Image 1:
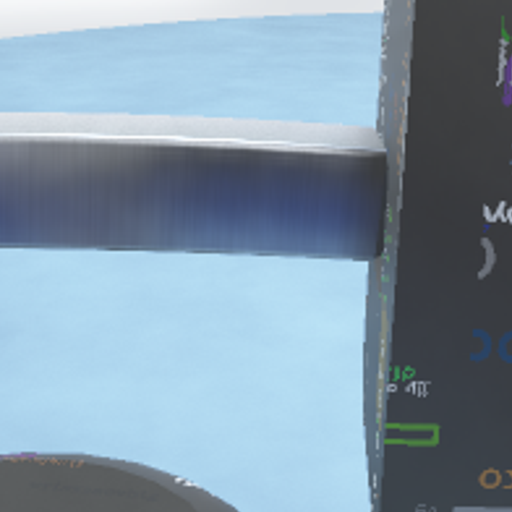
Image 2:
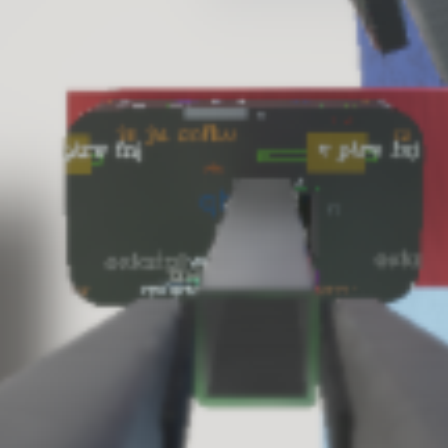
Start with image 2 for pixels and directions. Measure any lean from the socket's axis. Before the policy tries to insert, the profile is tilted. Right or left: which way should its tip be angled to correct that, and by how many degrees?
Left, 2.8 degrees

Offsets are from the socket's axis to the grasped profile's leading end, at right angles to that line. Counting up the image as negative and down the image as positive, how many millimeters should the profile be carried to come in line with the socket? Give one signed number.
+4.7 mm

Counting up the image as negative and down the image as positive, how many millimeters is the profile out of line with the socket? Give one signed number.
-4.7 mm

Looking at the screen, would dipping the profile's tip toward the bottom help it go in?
No

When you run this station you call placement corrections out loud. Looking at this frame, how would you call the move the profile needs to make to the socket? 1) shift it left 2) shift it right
2
